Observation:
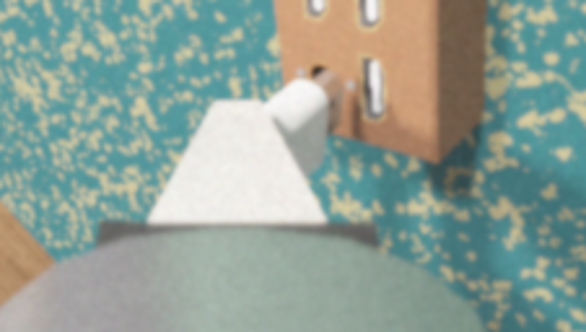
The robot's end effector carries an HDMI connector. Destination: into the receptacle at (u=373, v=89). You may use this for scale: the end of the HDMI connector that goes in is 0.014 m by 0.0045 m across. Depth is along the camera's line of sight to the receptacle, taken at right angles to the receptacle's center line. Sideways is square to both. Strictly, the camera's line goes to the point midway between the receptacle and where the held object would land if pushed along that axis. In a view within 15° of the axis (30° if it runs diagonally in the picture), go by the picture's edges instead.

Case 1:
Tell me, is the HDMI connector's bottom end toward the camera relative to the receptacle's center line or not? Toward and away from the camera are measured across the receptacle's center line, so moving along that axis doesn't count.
no
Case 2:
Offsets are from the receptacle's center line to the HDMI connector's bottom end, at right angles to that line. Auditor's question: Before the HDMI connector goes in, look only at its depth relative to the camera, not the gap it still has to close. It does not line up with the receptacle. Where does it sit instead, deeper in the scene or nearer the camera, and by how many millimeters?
Deeper in the scene, 3.3 mm
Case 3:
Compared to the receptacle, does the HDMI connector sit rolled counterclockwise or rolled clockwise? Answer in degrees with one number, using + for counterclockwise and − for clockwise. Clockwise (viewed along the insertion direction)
-10.2
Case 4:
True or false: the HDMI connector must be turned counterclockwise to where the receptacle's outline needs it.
True
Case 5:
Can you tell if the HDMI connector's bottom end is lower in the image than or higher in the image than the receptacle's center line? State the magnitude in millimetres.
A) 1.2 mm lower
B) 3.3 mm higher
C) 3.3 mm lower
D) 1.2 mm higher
B
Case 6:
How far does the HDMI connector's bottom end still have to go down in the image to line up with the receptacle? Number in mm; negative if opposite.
+3.3
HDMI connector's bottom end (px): (333, 101)
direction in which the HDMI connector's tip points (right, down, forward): [0.61, -0.53, 0.59]
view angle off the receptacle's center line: 43.1 deg
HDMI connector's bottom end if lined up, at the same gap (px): (353, 106)
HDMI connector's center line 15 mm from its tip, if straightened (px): (290, 137)
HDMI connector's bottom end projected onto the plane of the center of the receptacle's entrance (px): (353, 85)
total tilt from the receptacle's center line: 1.1 deg
